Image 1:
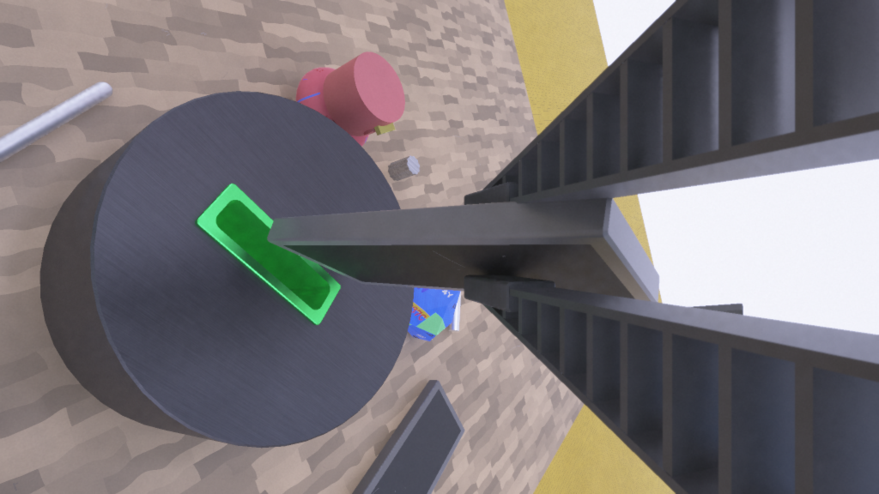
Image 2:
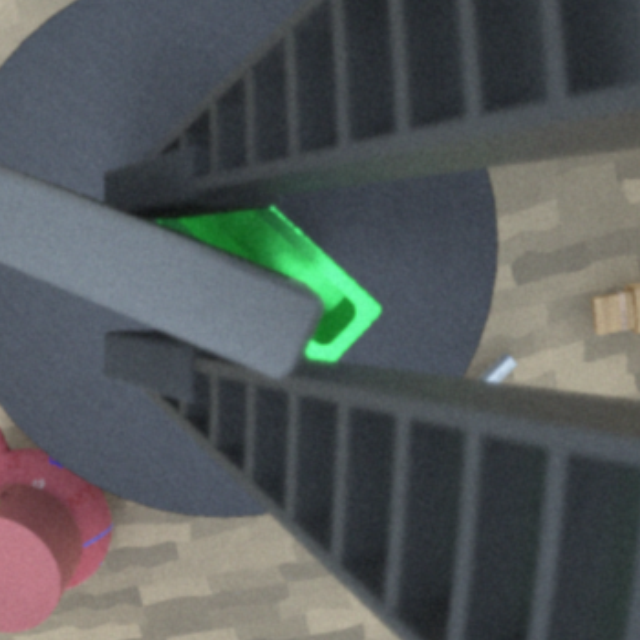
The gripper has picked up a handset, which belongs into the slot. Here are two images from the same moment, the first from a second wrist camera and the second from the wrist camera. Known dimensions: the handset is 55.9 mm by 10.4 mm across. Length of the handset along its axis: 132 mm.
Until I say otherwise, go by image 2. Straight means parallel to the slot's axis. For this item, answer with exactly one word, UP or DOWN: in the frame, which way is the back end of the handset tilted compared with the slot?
UP

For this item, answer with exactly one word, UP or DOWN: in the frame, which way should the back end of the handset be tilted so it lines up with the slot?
DOWN

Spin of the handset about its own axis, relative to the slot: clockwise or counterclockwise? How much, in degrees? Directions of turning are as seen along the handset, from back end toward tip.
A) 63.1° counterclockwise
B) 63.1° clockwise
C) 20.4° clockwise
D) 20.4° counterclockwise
D

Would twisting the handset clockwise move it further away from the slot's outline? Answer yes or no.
No

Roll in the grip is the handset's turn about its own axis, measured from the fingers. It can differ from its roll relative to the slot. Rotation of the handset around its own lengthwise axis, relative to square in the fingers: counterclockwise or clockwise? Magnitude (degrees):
Clockwise, 22.0°

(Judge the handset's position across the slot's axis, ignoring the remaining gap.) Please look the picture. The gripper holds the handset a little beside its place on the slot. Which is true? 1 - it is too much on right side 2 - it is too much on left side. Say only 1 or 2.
2

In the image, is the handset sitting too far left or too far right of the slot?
Left
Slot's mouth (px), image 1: [278, 258]
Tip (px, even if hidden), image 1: [322, 253]
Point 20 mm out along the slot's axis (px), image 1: [306, 251]
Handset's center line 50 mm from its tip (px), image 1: [406, 255]
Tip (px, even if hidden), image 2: [203, 262]
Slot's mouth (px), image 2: [261, 256]
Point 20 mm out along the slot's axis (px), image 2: [257, 267]
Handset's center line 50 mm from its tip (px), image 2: [177, 258]
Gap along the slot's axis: 12 mm
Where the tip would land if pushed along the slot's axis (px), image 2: [208, 256]
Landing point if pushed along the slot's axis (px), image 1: [306, 257]
